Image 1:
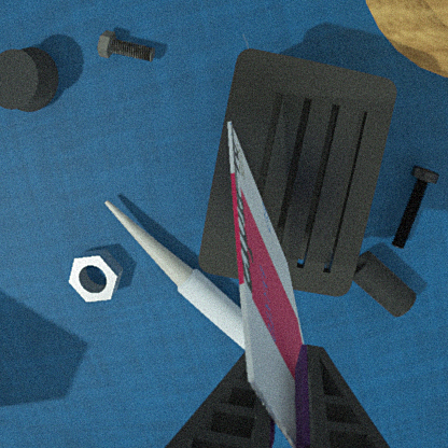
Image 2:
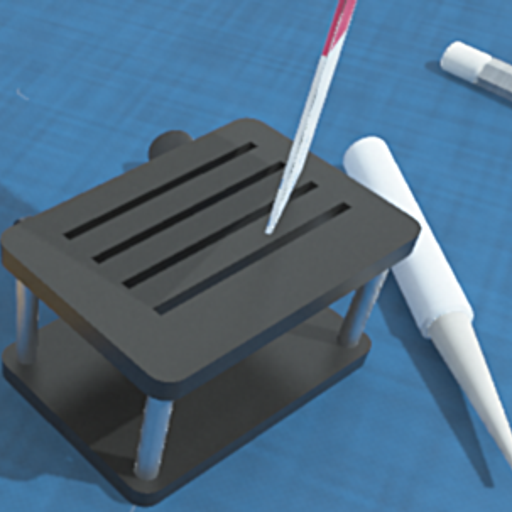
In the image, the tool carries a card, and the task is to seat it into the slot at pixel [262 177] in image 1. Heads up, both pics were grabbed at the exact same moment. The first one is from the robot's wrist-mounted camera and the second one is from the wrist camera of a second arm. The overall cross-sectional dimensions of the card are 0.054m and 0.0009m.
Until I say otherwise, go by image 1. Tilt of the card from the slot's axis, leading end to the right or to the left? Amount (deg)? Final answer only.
6° left
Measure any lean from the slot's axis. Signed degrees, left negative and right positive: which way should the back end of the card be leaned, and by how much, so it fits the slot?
-6°
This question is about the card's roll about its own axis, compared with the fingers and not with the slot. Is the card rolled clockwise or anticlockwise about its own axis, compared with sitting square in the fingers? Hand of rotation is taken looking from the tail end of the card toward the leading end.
anticlockwise
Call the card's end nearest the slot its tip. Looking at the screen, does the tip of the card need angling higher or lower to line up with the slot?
Lower
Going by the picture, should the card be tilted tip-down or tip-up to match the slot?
tip-down
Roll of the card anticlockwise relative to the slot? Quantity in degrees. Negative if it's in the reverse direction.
30
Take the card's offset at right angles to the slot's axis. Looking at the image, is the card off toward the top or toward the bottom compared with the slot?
It's off toward the bottom of the image.
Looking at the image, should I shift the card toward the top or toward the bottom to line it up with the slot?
Shift it toward the top of the image.
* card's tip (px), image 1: (259, 198)
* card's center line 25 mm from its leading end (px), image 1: (268, 250)
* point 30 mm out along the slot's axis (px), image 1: (261, 197)
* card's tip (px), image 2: (285, 197)
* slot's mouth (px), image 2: (257, 255)
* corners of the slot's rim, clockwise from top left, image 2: (151, 308), (343, 201), (352, 207), (160, 316)
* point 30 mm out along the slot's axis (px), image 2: (293, 122)
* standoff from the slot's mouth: 12 mm
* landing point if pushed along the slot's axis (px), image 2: (271, 246)
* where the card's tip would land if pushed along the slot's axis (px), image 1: (260, 190)
